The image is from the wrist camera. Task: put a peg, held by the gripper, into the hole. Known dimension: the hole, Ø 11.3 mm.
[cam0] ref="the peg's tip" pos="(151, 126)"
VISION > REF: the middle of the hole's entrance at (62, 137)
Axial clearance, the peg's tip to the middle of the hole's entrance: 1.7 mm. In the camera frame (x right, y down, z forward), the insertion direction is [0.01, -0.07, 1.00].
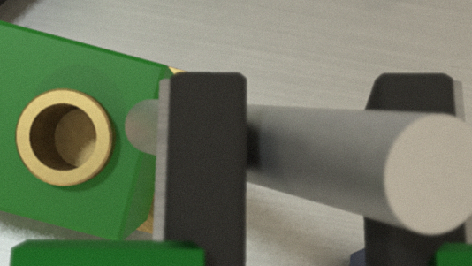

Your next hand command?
Swing the peg's back end 21 degrees to the left and 4 degrees toward the top of the picture, pivoting on its tip. Move the peg 15 mm to the left and 2 mm toward the bottom of the picture. Then guide it straight in.
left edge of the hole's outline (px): (29, 137)
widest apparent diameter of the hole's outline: 68 px
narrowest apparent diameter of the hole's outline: 67 px
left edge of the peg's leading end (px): (124, 126)
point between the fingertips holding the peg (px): (306, 99)
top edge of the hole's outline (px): (62, 103)
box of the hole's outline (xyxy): [29, 103, 96, 170]
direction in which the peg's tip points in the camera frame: [-0.35, -0.13, 0.93]
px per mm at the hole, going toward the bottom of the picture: 6.0
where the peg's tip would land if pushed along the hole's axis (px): (152, 126)
